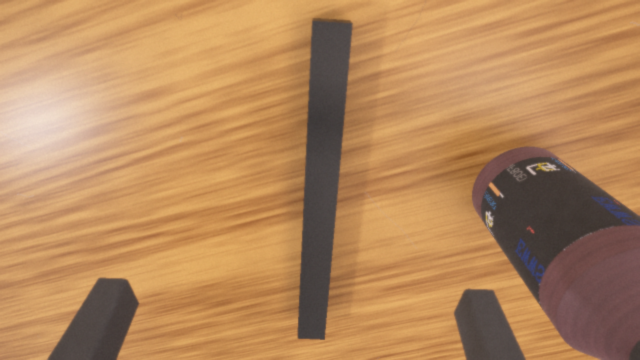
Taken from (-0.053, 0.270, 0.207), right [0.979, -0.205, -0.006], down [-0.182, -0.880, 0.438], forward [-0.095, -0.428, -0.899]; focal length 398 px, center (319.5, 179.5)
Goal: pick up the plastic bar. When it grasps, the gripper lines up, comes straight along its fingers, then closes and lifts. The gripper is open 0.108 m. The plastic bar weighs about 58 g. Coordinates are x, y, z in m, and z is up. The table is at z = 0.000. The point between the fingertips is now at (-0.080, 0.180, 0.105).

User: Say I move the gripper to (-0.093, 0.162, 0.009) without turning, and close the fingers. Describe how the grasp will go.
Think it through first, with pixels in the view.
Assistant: Open fingertips: (196, 204) and (384, 210)
Their height above the table: 0.009 m
Way in: clear.
The fingers overlap it by 0.012 m from their tips.
Width at the pads: 0.017 m
Once gripped, the pads press on it head-on.
Weight: about 58 g
Center of mass: (319, 203)
The pads can hold that.
Answer: It's held firmly, and lifts cleanly.

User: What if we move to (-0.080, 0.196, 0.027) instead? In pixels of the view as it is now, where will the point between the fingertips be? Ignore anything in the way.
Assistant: (298, 161)
